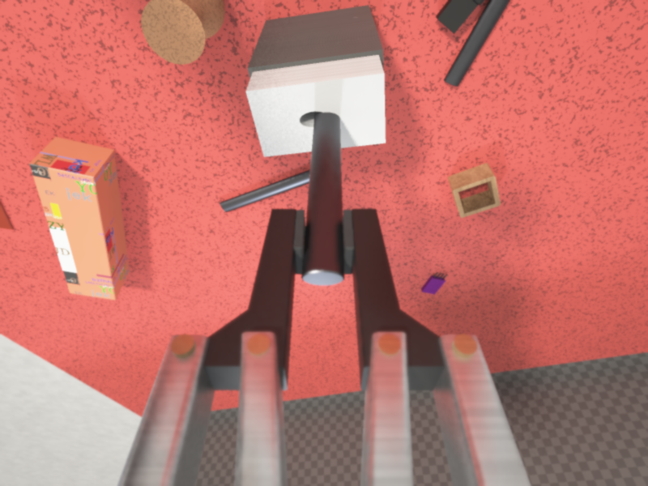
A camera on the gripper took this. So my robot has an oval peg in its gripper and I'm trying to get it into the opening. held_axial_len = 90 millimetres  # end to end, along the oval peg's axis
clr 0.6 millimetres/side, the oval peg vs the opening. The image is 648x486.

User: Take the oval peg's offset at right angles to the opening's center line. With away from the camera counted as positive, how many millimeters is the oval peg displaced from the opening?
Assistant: -1 mm
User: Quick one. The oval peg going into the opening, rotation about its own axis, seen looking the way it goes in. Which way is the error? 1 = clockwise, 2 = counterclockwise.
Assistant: 1
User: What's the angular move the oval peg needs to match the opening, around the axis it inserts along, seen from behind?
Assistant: 7 degrees counterclockwise
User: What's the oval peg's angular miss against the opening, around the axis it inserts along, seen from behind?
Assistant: 7 degrees clockwise
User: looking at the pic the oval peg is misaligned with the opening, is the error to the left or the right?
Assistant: to the right
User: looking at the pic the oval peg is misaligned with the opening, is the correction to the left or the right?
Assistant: to the left
